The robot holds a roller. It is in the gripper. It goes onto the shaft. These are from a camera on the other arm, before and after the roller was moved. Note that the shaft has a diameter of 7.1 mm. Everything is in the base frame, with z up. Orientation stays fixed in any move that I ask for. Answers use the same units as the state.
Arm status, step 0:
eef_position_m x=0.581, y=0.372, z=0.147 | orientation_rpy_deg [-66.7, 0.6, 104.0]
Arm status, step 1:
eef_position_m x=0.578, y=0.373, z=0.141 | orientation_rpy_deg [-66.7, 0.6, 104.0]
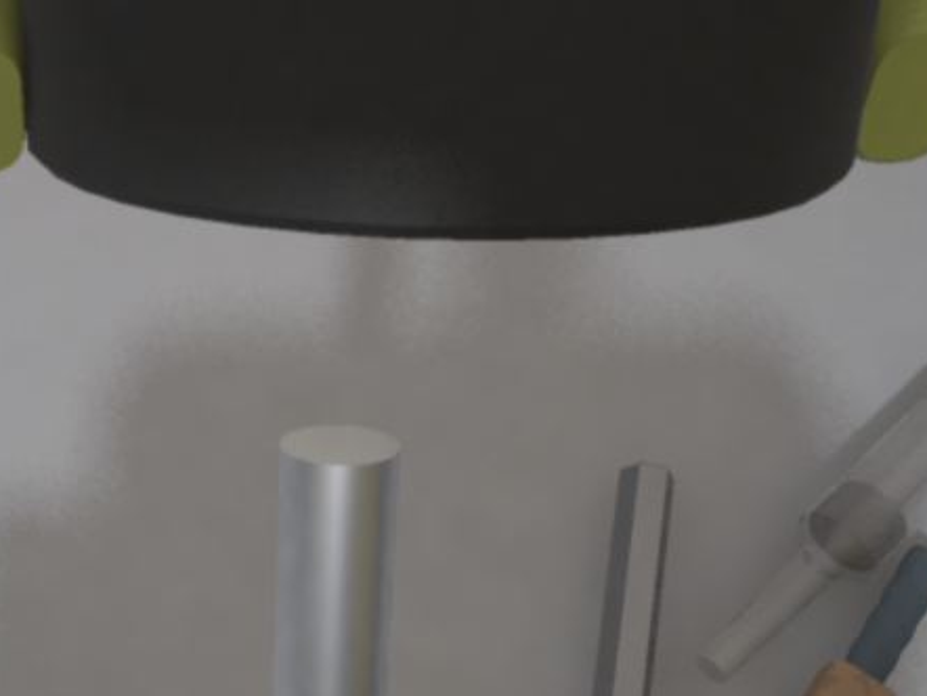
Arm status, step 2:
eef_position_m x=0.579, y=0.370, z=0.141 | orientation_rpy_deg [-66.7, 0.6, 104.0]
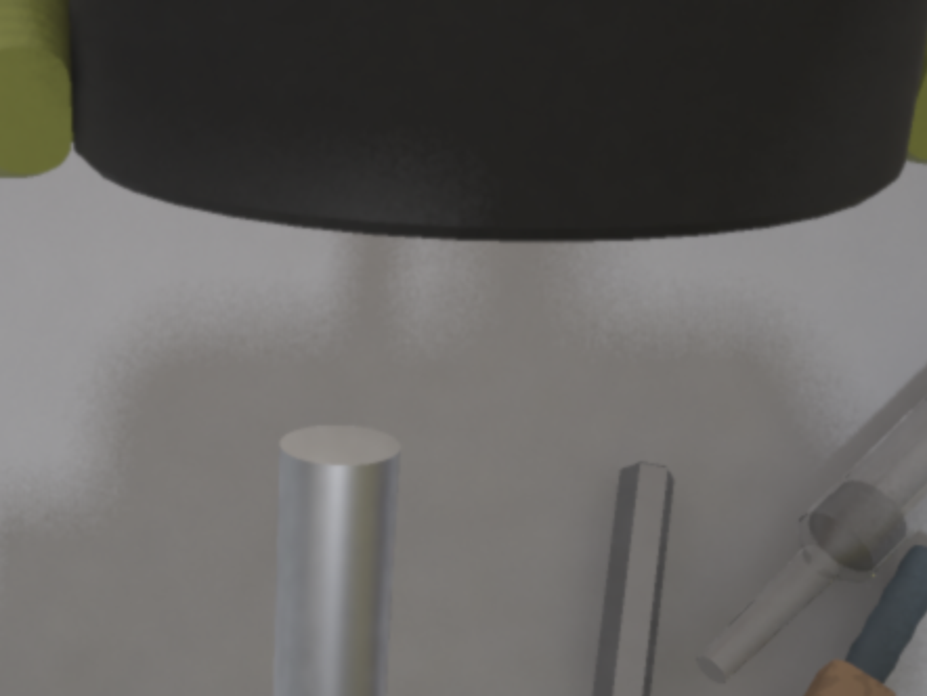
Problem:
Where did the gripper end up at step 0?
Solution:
x=0.581, y=0.372, z=0.147
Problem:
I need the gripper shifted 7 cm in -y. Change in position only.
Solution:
x=0.000, y=-0.070, z=0.000
